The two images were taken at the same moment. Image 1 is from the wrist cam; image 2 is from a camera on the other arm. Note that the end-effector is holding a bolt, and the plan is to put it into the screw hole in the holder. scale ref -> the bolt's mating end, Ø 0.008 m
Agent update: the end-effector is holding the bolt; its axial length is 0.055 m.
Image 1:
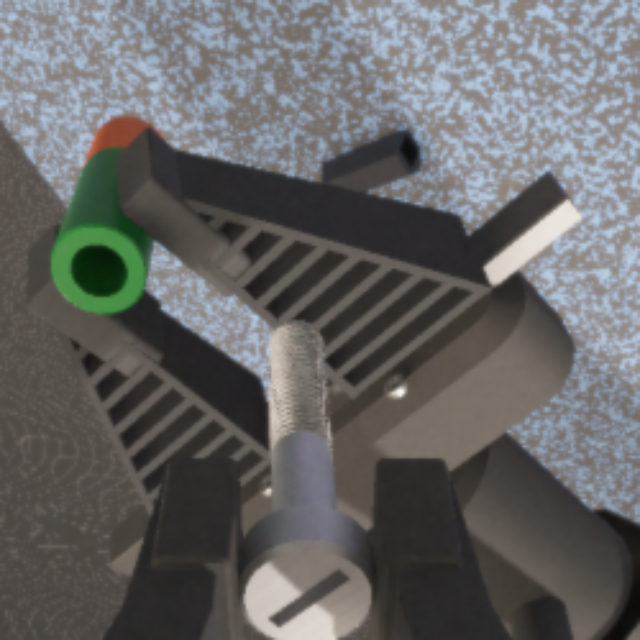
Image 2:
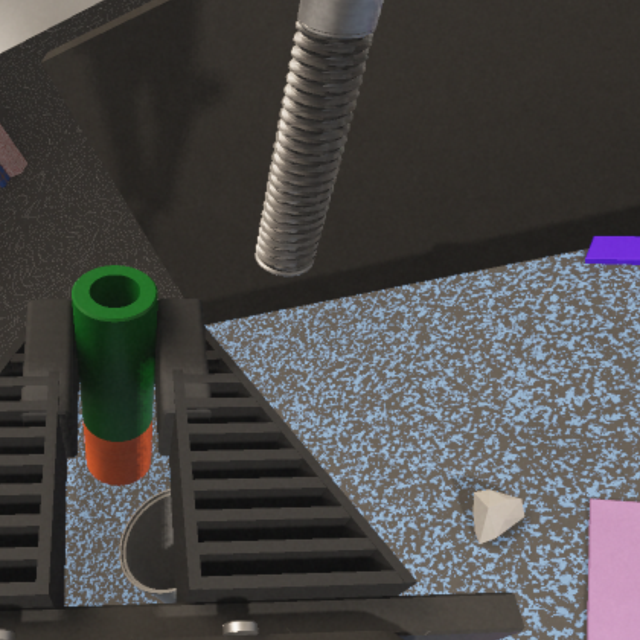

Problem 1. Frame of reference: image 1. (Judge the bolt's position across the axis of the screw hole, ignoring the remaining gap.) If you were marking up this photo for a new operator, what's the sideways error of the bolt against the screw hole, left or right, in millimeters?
Right, 31.3 mm
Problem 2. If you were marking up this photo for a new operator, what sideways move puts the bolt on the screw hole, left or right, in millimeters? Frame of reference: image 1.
Left, 31.3 mm
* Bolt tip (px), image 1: x=296, y=343
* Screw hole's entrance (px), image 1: x=99, y=271
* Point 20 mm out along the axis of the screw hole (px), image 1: x=82, y=331
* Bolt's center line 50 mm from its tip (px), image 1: x=306, y=568
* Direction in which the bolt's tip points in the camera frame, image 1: [-0.03, -0.66, 0.75]
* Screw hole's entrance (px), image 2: x=114, y=290
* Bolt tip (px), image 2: x=283, y=259
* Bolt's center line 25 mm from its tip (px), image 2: x=327, y=60
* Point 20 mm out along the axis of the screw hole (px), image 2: x=112, y=191
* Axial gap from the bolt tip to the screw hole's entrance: 23.4 mm
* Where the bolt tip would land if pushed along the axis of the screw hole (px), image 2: x=257, y=378
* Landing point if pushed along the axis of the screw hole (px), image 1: x=293, y=273
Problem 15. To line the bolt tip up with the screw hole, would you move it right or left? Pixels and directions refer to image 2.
Left
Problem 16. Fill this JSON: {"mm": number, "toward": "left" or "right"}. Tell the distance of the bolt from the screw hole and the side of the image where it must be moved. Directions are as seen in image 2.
{"mm": 25.4, "toward": "left"}
